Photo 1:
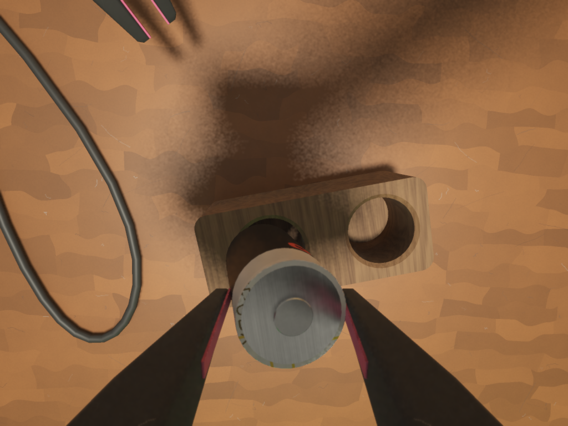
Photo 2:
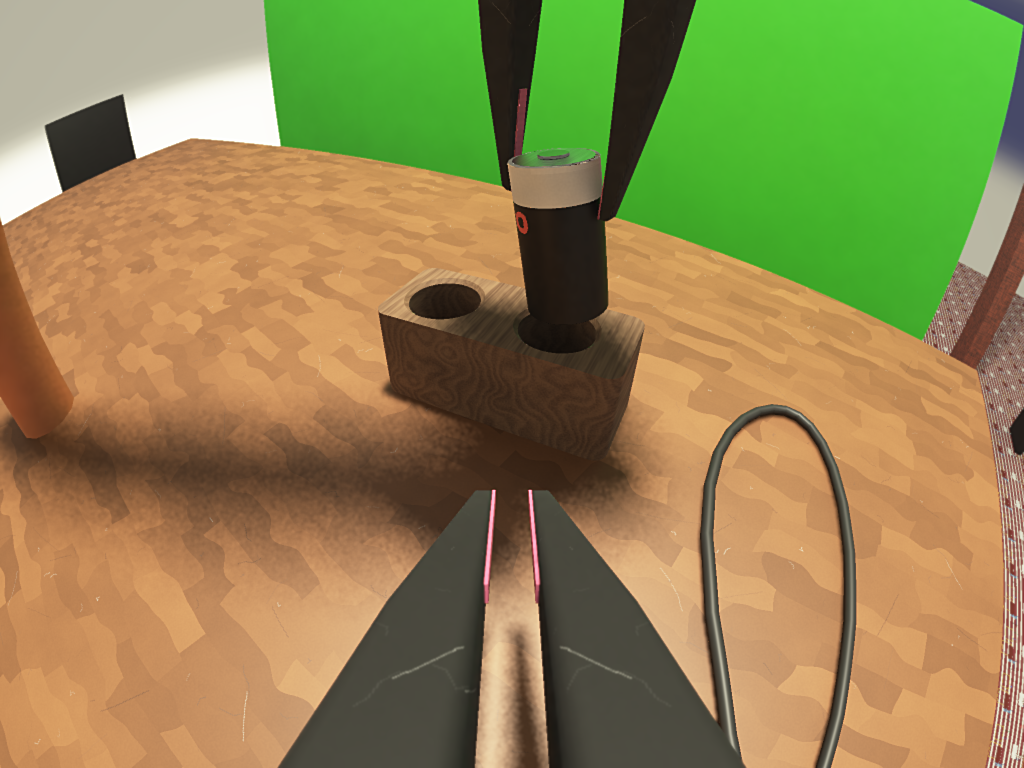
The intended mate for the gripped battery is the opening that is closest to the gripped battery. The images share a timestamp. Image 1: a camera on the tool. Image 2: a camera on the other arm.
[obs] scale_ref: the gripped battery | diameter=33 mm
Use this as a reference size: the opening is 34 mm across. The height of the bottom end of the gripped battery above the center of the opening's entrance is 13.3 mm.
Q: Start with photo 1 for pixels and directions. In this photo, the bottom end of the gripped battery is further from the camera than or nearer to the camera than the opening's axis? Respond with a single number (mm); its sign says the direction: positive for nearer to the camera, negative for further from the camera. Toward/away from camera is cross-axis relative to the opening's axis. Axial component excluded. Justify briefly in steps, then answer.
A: Photo 1: tip at (262, 259), opening at (271, 252)
Photo 2: tip at (568, 304), opening at (557, 326)
Let g be the gap along the axis, d the offset away from photo 1's camera, and s the offset to the right in photo 1
s ≈ -4.5 mm
In photo 1 it looks 2.8 mm out along the axis: 0.29 g + 0.95 d + 0.04 s = 2.8
In photo 2 it looks 9.5 mm out along the axis: 0.83 g + 0.49 d + 0.26 s = 9.5
Solving: g = 13.4 mm, d = -1.0 mm
So: 1.0

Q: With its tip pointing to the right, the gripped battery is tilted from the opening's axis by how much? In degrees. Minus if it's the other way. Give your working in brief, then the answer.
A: Tip at (262, 259)
50 mm back along its center line: (285, 301)
If it were straight, that would be at (261, 309)
The difference has a component of 23.9 px to the right
At about 3.15 px/mm, that's 23.9 / 3.15 = 7.6 mm
Its rear end leans asin(7.6 / 50) = 9° that way, so its tip points to the left
So: -9

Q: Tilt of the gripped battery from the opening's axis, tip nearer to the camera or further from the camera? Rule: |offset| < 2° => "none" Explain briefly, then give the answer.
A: Tip at (262, 259)
50 mm back along its center line: (285, 301)
If it were straight, that would be at (261, 309)
The difference has a component of 6.4 px nearer to the camera
At about 2.95 px/mm, that's 6.4 / 2.95 = 2.2 mm
Its rear end leans asin(2.2 / 50) = 3° that way, so its tip points further from the camera
So: Further

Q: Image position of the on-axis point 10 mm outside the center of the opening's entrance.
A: (272, 259)

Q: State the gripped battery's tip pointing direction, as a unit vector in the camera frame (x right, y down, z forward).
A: [-0.20, -0.13, 0.97]

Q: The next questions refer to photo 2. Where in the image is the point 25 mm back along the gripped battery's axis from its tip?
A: (563, 247)

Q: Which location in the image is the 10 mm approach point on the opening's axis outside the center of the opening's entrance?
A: (559, 306)

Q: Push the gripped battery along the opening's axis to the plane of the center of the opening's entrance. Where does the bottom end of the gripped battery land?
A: (565, 331)

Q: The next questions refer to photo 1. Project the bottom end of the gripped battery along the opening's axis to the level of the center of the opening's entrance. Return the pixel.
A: (262, 251)

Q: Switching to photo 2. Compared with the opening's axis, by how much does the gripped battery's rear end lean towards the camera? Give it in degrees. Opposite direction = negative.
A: -2

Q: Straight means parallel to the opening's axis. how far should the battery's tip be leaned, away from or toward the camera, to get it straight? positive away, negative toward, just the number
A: +2°

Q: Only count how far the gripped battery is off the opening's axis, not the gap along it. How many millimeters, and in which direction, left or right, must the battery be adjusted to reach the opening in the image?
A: 3.6 mm, left

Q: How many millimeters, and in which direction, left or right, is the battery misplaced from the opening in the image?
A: 3.6 mm, right
